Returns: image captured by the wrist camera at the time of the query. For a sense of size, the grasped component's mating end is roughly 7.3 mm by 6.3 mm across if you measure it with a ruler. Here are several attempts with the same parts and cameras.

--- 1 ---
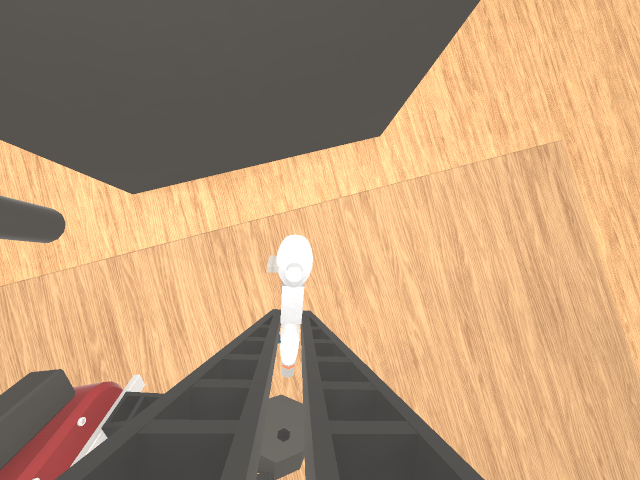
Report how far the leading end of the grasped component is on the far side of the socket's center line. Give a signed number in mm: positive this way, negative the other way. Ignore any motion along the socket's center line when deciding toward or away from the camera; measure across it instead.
-2
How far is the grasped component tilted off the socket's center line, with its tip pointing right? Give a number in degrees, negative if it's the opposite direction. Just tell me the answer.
3
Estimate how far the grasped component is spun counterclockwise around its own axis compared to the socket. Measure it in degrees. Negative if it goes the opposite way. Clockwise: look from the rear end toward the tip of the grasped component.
1
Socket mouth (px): x=283, y=434

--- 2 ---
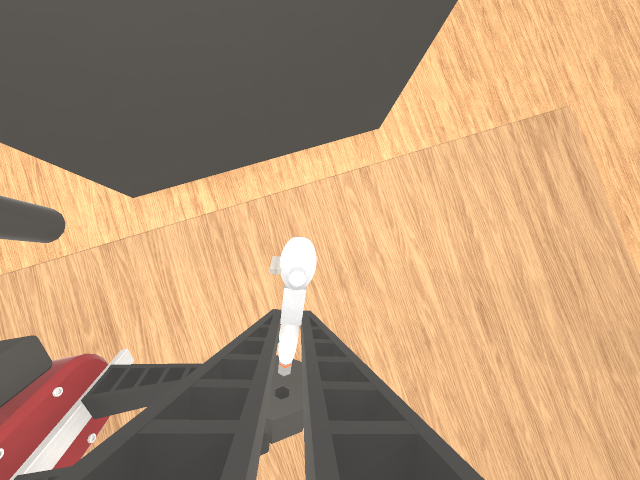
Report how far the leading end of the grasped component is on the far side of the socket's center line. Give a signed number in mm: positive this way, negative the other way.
5
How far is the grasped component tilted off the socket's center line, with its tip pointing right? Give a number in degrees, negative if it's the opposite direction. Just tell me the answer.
-3
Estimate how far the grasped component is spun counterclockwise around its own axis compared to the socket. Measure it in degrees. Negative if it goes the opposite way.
0
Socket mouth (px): x=282, y=392

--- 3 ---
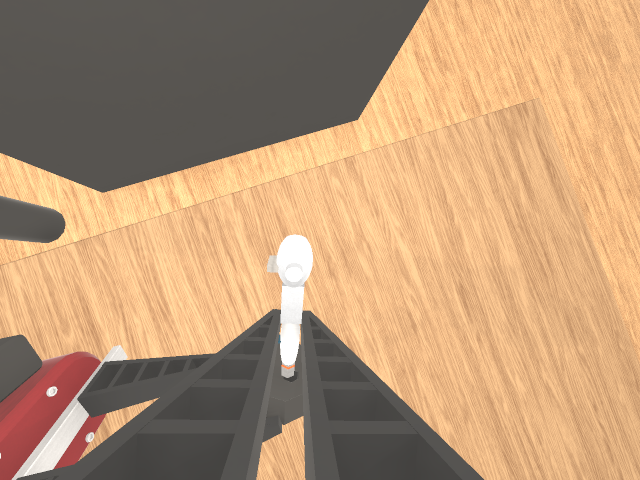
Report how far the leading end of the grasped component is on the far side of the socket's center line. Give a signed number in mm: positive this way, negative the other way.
-1
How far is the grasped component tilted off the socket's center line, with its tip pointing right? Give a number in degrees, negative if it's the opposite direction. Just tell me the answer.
0
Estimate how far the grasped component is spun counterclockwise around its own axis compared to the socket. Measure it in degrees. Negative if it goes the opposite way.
-5
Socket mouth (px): x=291, y=375

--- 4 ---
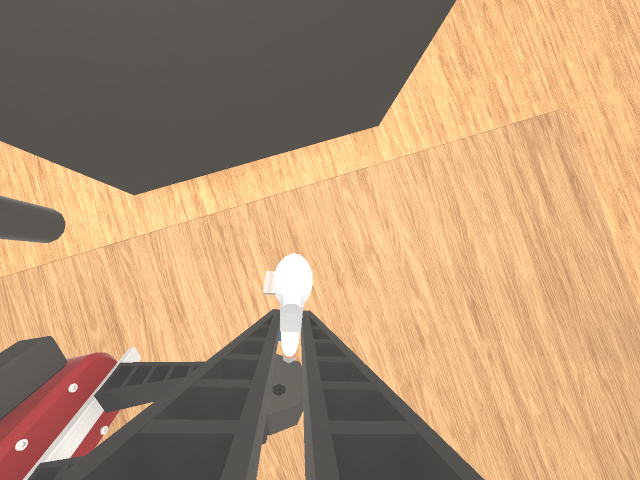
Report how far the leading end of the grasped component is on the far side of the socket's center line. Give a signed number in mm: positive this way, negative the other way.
4
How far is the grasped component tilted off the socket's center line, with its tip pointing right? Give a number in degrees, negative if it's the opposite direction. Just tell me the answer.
1
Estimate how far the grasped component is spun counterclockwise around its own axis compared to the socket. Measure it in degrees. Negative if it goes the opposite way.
0
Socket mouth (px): x=278, y=389

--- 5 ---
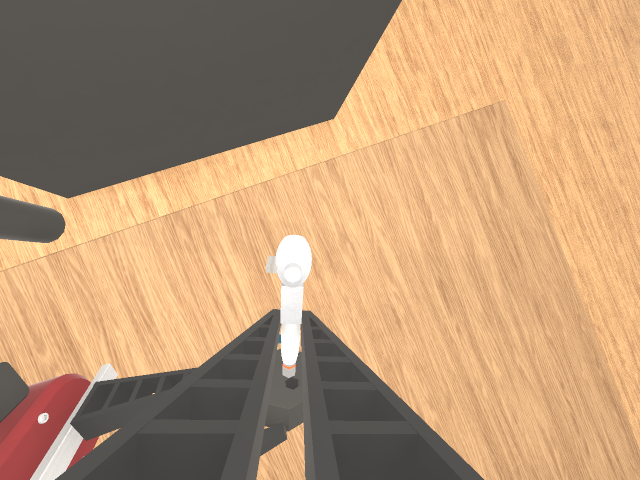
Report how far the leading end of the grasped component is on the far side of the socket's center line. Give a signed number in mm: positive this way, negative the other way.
-3
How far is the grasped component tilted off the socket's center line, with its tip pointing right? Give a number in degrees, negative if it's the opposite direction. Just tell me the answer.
0
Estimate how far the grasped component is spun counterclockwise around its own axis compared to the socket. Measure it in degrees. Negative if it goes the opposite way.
-10
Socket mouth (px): x=292, y=382

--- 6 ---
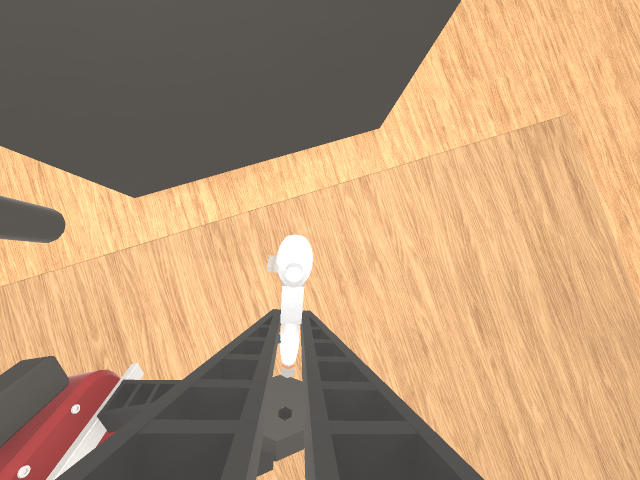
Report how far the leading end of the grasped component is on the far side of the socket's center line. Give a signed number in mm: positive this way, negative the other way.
0
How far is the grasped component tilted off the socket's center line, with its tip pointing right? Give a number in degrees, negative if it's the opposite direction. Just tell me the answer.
0
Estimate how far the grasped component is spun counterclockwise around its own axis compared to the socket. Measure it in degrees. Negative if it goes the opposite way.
0
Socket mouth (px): x=285, y=413

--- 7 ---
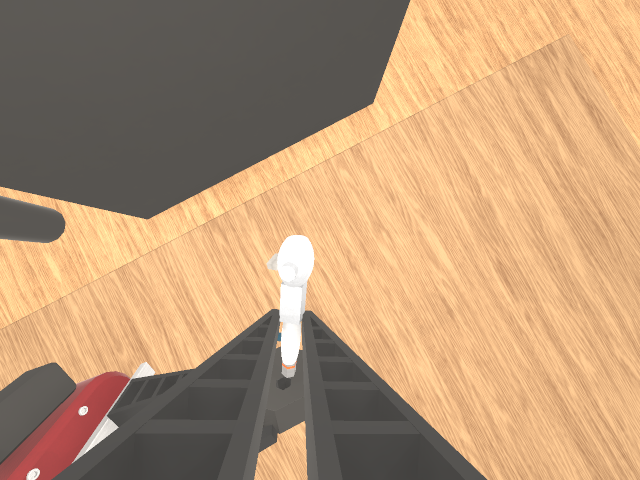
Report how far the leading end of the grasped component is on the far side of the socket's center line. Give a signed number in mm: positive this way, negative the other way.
1
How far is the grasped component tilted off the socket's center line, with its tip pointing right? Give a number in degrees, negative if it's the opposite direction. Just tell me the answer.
-11
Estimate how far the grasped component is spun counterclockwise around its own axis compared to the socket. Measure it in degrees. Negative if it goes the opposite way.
-14
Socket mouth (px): x=283, y=382
